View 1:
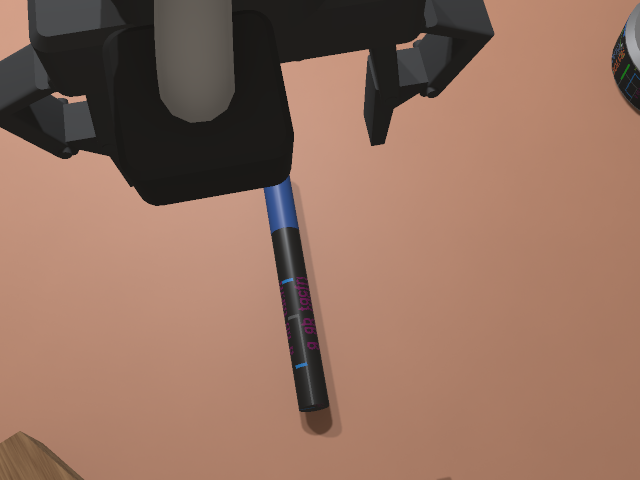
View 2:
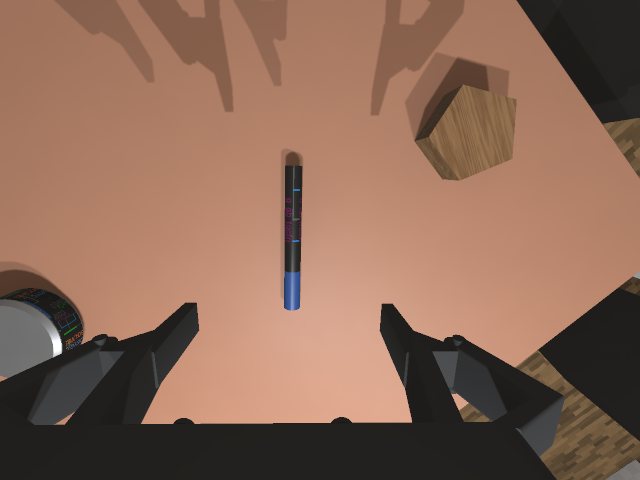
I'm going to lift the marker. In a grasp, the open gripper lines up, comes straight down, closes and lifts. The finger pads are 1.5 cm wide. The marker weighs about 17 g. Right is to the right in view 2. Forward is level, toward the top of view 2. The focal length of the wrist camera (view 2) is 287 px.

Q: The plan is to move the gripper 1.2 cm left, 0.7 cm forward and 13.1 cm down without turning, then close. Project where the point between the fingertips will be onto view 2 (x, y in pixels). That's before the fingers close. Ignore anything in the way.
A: (288, 239)

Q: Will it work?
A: No
